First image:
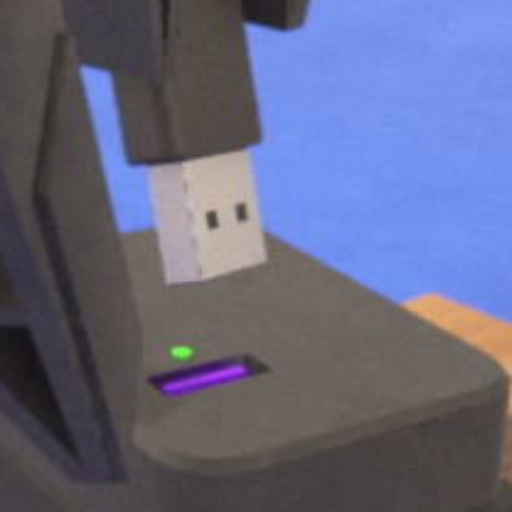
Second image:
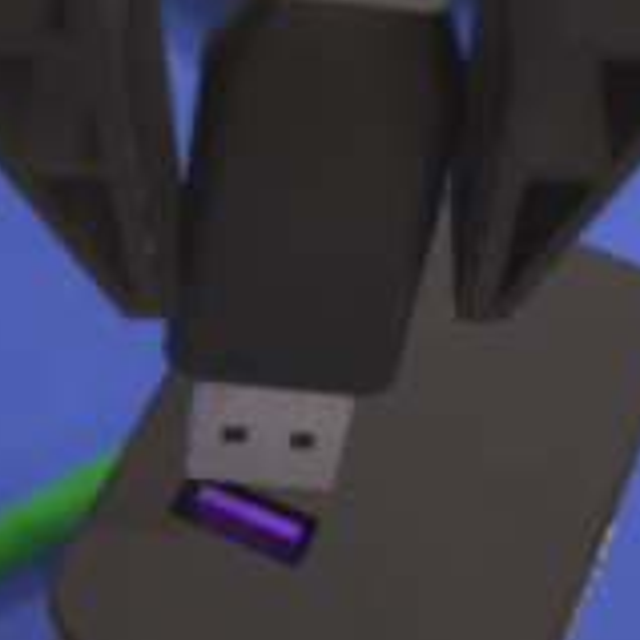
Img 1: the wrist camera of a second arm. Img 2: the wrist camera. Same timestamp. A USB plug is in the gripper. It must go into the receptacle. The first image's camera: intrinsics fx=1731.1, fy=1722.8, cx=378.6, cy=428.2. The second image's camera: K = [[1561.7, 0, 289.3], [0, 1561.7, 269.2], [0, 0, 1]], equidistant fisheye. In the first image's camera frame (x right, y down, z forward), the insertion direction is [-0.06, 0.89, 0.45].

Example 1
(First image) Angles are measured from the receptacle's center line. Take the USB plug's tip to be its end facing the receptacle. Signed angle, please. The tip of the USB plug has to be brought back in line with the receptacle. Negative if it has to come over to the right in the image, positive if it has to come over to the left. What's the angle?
11°
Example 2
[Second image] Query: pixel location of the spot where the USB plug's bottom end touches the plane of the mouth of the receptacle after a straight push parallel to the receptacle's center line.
[260, 515]
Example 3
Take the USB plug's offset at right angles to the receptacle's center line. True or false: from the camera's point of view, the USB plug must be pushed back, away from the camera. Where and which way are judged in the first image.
False
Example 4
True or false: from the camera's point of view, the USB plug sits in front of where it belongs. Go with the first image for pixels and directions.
False
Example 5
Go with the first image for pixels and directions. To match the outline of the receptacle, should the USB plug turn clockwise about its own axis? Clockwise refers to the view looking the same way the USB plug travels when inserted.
Yes
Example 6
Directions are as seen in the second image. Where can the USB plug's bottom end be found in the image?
[259, 465]
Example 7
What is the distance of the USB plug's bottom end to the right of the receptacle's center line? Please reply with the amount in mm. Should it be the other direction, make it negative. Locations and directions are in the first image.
1
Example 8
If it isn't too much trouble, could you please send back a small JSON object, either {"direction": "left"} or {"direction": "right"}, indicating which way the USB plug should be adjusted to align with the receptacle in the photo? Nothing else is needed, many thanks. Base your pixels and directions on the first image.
{"direction": "left"}
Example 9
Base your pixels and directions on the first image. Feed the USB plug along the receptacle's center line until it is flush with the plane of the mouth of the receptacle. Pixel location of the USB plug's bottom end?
[216, 369]
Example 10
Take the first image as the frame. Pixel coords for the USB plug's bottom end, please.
[218, 274]
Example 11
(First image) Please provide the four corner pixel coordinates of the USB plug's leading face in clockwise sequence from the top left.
[165, 286], [232, 266], [268, 263], [202, 283]
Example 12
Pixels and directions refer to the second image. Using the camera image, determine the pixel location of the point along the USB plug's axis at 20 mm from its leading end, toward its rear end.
[295, 280]
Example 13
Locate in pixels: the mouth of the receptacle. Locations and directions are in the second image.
[244, 516]
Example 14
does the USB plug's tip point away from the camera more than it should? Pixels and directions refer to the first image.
no
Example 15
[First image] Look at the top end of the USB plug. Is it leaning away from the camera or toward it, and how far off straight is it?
Away from the camera, 17 degrees
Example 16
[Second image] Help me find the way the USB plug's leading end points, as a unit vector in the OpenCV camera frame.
[-0.15, 0.76, 0.63]
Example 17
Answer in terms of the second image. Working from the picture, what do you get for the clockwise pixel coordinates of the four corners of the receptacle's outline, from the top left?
[193, 464], [322, 520], [297, 570], [166, 512]
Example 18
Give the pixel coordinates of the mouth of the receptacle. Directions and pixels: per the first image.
[209, 374]
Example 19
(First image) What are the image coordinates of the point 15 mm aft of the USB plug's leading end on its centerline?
[192, 125]
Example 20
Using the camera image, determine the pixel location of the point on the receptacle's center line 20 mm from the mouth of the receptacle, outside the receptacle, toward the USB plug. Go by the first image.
[212, 189]
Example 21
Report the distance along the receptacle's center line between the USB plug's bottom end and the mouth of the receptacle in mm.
11 mm
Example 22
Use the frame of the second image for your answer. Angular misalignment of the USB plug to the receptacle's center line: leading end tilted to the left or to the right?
Left
